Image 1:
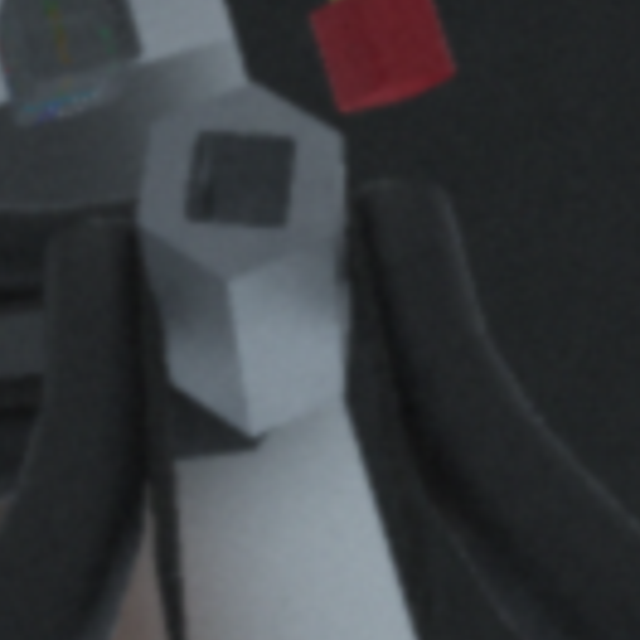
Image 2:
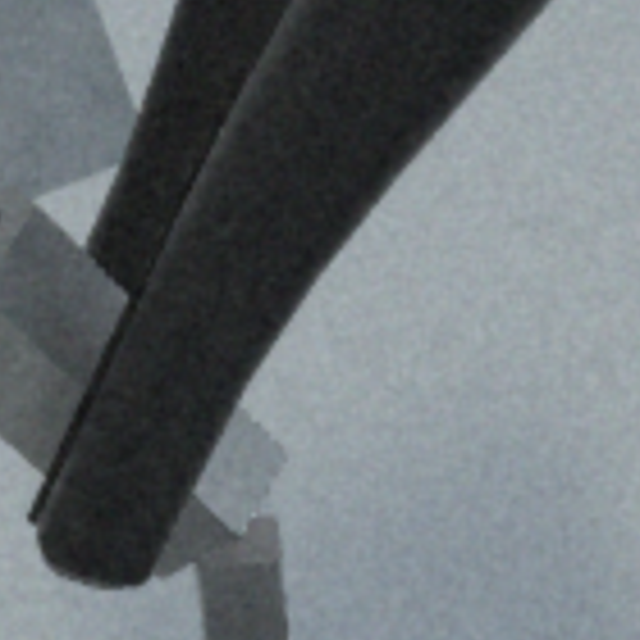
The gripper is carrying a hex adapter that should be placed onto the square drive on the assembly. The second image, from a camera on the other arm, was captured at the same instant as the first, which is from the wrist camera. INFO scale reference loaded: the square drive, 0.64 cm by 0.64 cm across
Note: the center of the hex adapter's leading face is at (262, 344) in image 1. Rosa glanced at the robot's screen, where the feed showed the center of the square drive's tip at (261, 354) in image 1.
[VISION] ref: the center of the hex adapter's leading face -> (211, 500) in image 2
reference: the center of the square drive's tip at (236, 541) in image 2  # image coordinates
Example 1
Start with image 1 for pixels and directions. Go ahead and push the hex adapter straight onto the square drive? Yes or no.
No. Swing the hex adapter's back end 7° to the right and 33° toward the bottom of the picture, pivoting on its leading end. Turn it 13° anticlockwise, as seen from its back end. Shift the hex adapter 1 mm toward the bottom of the picture. Then guide it straight on.

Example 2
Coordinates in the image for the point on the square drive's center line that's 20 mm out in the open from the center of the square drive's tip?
(287, 409)

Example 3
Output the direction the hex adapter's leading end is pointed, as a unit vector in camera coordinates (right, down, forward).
[0.07, 0.60, 0.80]

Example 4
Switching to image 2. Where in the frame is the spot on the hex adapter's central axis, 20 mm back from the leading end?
(20, 320)

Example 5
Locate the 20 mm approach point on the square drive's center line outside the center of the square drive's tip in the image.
(208, 295)

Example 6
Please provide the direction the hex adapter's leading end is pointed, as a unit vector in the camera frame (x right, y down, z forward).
[0.63, 0.64, 0.43]

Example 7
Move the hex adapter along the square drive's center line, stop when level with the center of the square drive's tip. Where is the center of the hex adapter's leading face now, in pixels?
(216, 545)

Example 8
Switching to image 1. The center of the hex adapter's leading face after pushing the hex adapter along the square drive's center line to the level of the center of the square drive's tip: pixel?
(258, 335)

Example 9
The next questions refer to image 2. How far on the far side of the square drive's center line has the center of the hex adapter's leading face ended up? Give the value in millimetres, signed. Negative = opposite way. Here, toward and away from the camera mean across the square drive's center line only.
0
